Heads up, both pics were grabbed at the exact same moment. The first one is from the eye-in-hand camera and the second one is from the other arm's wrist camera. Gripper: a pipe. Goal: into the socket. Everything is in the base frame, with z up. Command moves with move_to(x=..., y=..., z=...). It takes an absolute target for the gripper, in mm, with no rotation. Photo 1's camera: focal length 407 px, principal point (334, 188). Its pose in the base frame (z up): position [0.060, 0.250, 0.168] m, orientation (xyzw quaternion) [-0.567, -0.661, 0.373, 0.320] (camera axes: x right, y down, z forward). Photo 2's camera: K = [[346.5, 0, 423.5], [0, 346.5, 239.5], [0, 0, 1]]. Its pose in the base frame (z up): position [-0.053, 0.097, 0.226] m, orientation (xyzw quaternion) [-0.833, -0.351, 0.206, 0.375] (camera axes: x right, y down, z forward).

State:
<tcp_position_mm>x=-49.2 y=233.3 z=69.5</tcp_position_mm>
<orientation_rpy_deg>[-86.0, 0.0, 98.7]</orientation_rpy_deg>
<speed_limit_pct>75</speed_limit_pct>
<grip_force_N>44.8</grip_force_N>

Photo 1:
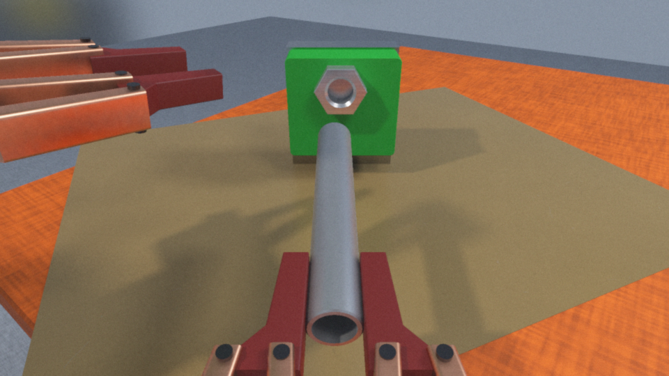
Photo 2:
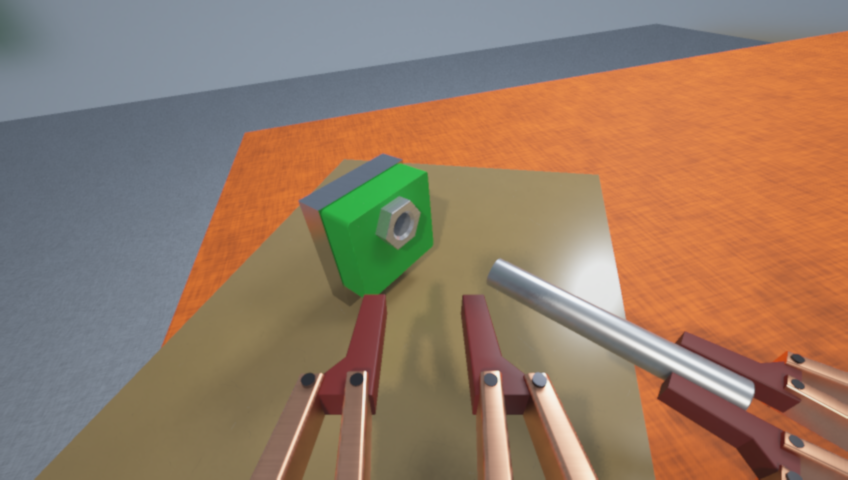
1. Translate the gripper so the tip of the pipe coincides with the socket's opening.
move_to(x=-125.6, y=226.0, z=69.7)
